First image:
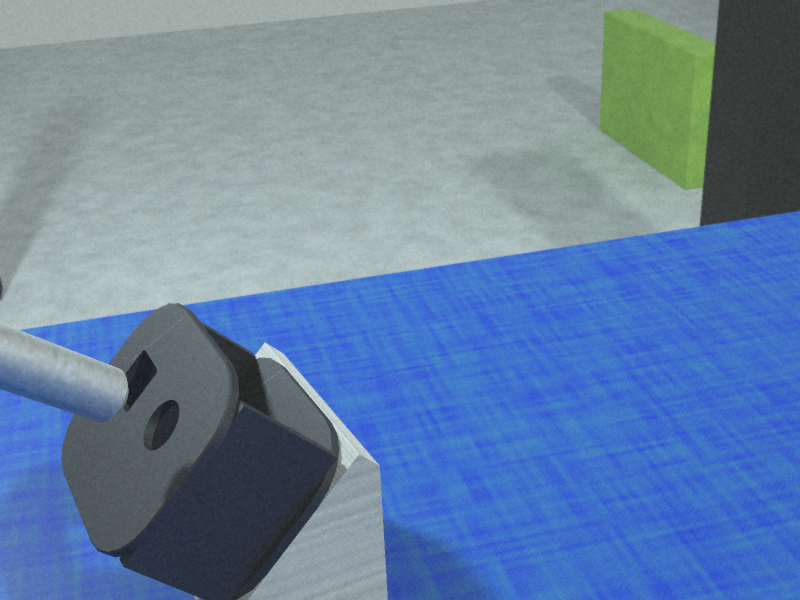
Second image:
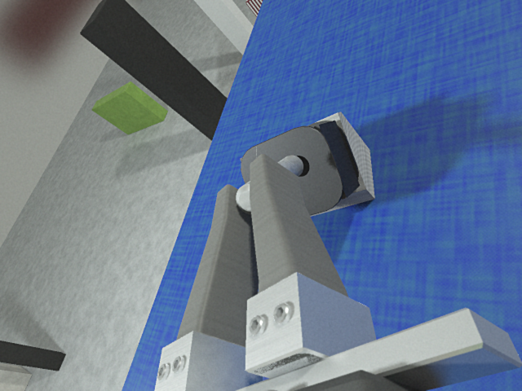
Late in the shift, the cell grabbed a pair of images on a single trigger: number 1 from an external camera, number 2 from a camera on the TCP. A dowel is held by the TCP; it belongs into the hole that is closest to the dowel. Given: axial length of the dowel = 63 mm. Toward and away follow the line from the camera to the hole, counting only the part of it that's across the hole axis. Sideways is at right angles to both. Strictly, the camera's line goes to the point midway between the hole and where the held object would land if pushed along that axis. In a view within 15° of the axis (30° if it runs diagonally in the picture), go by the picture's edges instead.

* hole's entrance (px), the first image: (161, 425)
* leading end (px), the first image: (115, 397)
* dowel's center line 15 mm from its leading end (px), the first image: (55, 376)
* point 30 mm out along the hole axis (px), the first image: (45, 366)
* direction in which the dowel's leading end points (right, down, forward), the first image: [0.62, 0.35, 0.71]
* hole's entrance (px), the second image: (299, 166)
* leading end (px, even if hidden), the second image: (293, 165)
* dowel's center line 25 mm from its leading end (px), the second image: (279, 176)
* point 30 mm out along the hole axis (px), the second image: (275, 178)
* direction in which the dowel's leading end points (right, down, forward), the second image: [0.33, -0.27, 0.90]
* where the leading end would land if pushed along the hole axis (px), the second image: (304, 160)
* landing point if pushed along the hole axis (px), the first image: (172, 426)
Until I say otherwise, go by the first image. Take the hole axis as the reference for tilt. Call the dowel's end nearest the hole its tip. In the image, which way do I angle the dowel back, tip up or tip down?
Tip down
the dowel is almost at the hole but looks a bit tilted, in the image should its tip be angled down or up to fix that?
its tip should be angled down.
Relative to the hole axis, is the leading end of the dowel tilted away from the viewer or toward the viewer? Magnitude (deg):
8° away
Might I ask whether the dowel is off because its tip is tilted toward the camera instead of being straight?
No
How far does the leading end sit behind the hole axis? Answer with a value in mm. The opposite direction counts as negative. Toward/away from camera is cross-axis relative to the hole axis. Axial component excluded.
-4.5
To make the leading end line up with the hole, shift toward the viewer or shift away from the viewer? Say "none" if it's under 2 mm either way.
away
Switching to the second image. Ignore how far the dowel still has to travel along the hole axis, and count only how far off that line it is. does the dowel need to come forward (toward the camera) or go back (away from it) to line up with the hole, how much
back, 4.2 mm
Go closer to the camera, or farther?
Farther.
